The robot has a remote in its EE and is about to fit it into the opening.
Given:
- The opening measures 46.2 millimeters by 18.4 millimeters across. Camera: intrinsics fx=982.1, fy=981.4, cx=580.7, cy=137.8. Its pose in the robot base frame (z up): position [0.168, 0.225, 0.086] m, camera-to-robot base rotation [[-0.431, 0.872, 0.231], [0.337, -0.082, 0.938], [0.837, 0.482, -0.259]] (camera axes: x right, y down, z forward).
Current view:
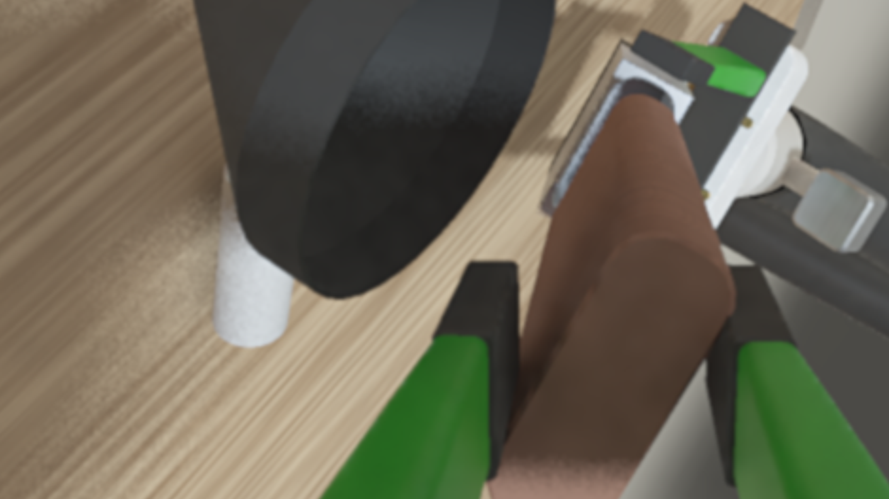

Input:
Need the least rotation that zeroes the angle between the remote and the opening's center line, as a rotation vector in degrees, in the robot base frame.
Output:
[0, 0, 0]
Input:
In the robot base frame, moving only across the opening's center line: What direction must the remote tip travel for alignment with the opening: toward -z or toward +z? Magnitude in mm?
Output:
0.0 mm
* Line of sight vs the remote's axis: 13°
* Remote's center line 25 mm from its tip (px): (612, 202)
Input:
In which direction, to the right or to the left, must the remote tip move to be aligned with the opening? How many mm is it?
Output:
0.1 mm right
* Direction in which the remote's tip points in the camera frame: [0.04, -0.18, 0.98]
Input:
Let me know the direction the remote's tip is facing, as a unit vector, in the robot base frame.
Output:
[0.05, 0.95, -0.31]
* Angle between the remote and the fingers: 0°
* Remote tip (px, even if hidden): (612, 177)
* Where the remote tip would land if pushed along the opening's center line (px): (613, 156)
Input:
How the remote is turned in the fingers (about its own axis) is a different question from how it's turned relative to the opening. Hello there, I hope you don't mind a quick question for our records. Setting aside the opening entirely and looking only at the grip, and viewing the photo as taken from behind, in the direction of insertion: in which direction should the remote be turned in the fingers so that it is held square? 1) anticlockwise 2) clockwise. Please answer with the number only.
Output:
1
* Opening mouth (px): (613, 155)
